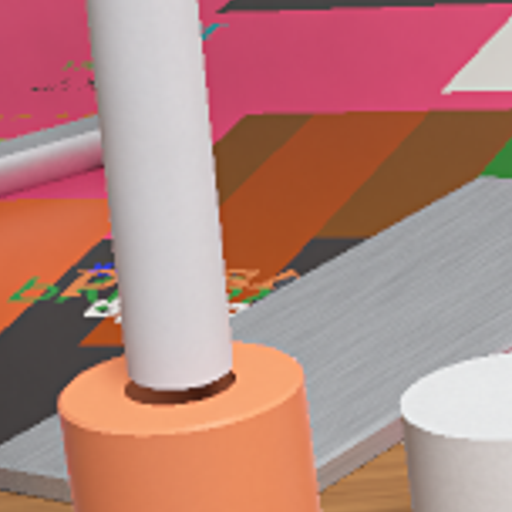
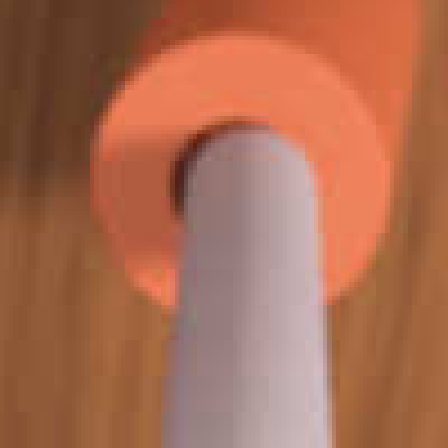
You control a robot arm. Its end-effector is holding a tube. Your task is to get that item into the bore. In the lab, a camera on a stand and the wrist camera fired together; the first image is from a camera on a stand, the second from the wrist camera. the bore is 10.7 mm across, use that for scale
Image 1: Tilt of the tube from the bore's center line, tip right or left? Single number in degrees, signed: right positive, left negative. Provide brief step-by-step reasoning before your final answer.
Tip at (180, 366)
30 mm back along its center line: (148, 66)
If it were straight, that would be at (138, 58)
The difference has a component of 9.2 px right
At about 11.05 px/mm, that's 9.2 / 11.05 = 0.8 mm
Its rear end leans asin(0.8 / 30) = 2° that way, so its tip points left
So: -2

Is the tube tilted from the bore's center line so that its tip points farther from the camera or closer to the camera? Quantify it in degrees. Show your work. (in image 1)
Tip at (180, 366)
30 mm back along its center line: (148, 66)
If it were straight, that would be at (138, 58)
The difference has a component of 7.7 px closer to the camera
At about 2.92 px/mm, that's 7.7 / 2.92 = 2.6 mm
Its rear end leans asin(2.6 / 30) = 5° that way, so its tip points farther from the camera
So: Farther, 5°

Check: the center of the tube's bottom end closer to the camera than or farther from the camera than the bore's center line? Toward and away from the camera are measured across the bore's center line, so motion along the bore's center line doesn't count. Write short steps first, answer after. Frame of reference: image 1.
Image 1: tip at (180, 366), bore at (180, 384)
Image 2: tip at (251, 194), bore at (238, 187)
Let g be the gap along the axis, d the offset away from image 1's camera, and s the offset to the right in image 1
s ≈ 0.2 mm
In image 1 it looks 1.7 mm out along the axis: 0.94 g + 0.35 d = 1.7
In image 2 it looks 1.1 mm across the axis (right is positive): -0.96 d - 0.27 s = 1.1
Solving: g = 2.3 mm, d = -1.2 mm
So: Closer

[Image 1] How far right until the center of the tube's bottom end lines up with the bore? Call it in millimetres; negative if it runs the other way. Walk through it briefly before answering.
Tip at (180, 366), bore at (180, 384)
Gap along the axis ≈ 2.3 mm
Pushed straight in, it lands at (183, 388)
Its miss has a component of 2.5 px right
Scale that way ≈ 10.67 px/mm
Offset = 2.5 / 10.67 = 0.2 mm
So: -0.2
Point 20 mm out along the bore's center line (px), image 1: (152, 182)
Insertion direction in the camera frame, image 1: [0.14, 0.94, 0.31]
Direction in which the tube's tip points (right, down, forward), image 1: [0.12, 0.91, 0.40]
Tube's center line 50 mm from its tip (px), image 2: (246, 415)
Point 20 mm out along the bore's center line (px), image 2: (210, 268)
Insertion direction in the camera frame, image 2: [0.09, -0.48, 0.87]
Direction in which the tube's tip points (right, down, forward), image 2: [0.00, -0.46, 0.89]
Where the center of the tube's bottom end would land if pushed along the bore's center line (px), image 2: (253, 186)

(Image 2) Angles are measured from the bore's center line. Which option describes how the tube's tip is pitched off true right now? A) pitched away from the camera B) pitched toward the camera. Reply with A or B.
A

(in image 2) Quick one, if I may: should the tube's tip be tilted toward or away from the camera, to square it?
Toward
